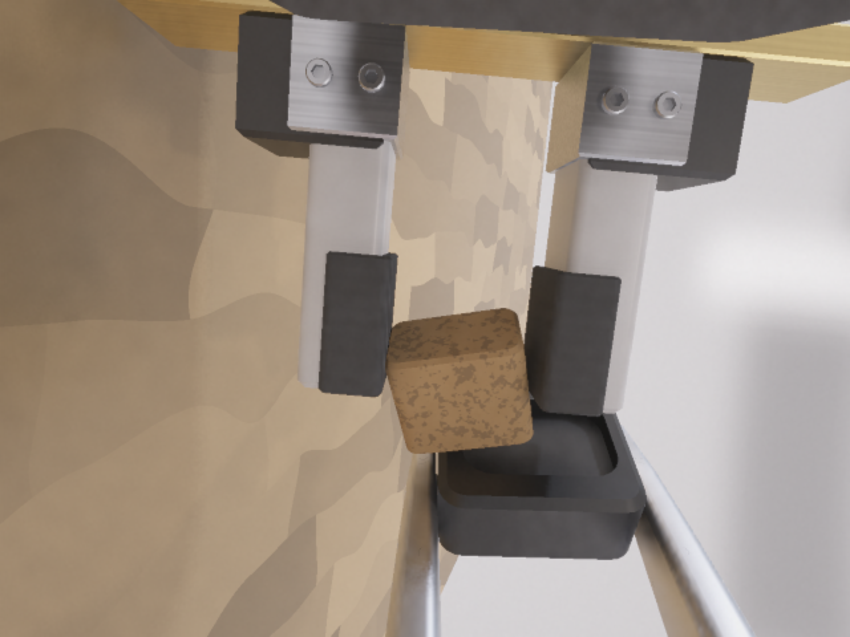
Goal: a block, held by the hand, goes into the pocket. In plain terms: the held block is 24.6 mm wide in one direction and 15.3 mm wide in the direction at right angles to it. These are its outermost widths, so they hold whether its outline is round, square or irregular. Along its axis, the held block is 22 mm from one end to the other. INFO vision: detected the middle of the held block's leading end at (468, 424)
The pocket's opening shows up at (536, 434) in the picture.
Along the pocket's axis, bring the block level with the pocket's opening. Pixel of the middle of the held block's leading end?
(468, 433)
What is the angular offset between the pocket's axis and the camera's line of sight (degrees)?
45.3°
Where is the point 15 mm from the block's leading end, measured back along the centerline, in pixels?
(457, 364)
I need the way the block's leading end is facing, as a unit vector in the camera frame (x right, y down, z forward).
[0.18, 0.84, 0.51]
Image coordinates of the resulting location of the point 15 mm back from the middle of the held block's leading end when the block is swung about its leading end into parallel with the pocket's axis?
(472, 365)
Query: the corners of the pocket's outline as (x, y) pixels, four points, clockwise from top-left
(460, 397), (598, 400), (625, 477), (463, 473)
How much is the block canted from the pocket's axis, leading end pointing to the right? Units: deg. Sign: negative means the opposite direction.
11.0
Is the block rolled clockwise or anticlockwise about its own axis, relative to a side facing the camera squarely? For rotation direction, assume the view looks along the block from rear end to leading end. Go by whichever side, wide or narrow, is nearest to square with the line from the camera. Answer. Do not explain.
Clockwise
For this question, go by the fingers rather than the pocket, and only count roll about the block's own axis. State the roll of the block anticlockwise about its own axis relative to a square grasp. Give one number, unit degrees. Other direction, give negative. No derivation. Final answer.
-0.4
